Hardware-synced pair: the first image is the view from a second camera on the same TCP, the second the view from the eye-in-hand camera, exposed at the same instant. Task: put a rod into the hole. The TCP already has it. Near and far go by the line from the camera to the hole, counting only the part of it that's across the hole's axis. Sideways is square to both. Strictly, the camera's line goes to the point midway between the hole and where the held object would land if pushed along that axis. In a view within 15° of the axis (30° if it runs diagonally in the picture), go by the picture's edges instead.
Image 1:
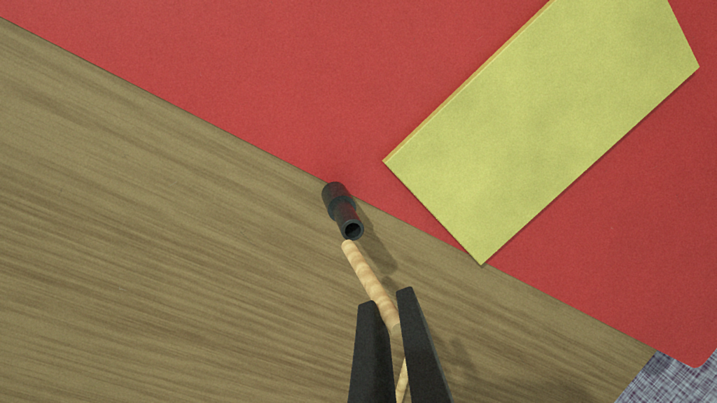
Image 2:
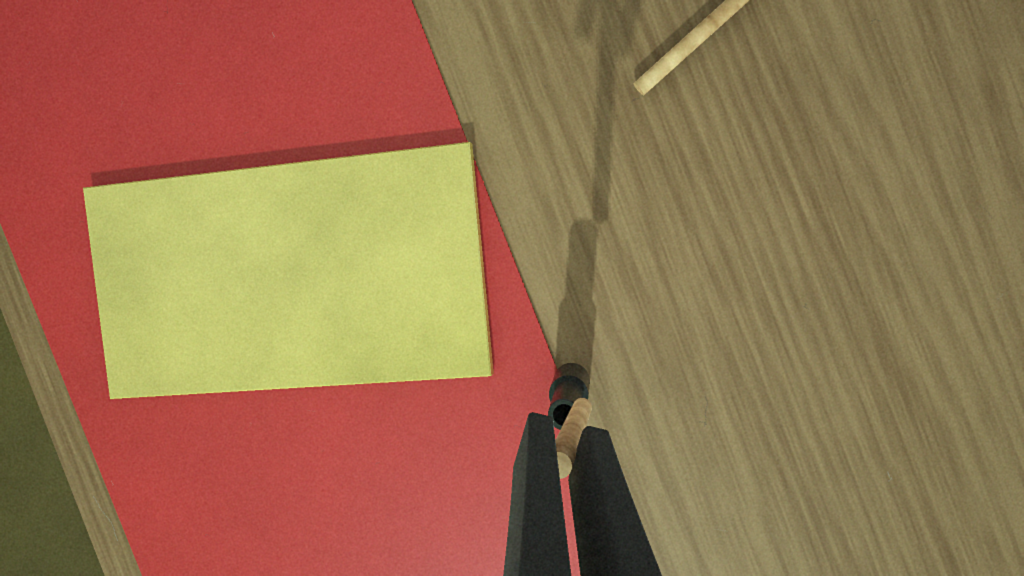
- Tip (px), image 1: (347, 245)
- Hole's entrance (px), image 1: (352, 230)
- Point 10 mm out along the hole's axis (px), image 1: (357, 239)
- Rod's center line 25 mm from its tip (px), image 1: (364, 272)
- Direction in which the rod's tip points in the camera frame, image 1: [-0.28, -0.33, 0.90]
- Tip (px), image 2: (582, 407)
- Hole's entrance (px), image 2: (564, 415)
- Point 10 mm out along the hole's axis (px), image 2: (562, 423)
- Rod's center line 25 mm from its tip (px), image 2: (575, 425)
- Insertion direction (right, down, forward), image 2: [0.15, -0.07, 0.99]
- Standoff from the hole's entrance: 2.1 mm
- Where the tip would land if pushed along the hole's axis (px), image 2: (582, 405)
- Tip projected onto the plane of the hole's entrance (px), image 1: (346, 243)
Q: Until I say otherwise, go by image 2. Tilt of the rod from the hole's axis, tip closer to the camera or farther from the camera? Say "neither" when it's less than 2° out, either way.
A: Farther
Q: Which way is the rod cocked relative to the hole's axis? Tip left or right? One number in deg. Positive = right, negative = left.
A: 3
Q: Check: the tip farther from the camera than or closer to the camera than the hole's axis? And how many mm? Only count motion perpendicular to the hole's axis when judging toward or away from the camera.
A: 4.4 mm closer
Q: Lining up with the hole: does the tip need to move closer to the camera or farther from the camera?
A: Farther
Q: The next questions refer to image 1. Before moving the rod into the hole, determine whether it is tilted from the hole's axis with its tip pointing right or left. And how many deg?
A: 4° left
